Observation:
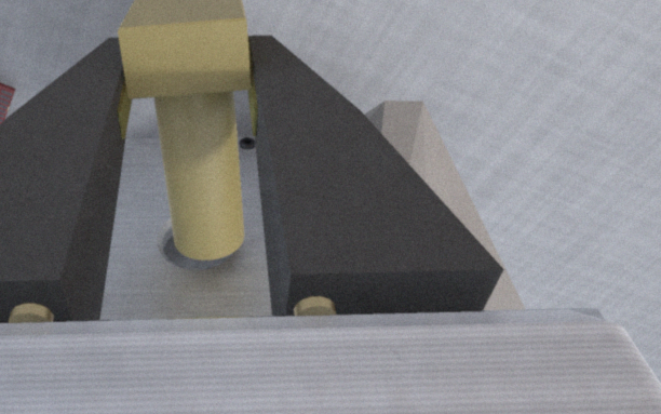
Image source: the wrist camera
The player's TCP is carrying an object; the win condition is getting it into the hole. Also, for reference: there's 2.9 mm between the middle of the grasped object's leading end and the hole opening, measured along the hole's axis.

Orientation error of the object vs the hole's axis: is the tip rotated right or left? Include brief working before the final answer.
Tip at (209,236)
50 mm back along its center line: (191,72)
If it were straight, that would be at (205,83)
The difference has a component of 13.8 px left
At about 4.16 px/mm, that's 13.8 / 4.16 = 3.3 mm
Its back end leans asin(3.3 / 50) = 4° that way, so its tip points right
Answer: Right

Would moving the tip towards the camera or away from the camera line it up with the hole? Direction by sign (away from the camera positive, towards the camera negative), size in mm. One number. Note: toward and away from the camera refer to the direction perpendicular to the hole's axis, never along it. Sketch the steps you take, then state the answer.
Tip at (209,236), hole at (197,237)
Gap along the axis ≈ 2.9 mm
Pushed straight in, it lands at (209,243)
Its miss has a component of 6.4 px towards the camera
Scale that way ≈ 2.58 px/mm
Offset = 6.4 / 2.58 = 2.5 mm
Answer: 2.5

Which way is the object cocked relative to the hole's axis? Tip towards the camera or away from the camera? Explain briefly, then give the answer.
If it were straight, the object would be seen about 44° from end-on
It's seen about 52° from end-on
Its back end leans 52 - 44 = 8° away from the camera, so its tip points towards the camera
Answer: Towards
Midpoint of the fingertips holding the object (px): (191,48)
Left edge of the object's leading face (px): (174,239)
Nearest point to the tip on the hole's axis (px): (197,230)
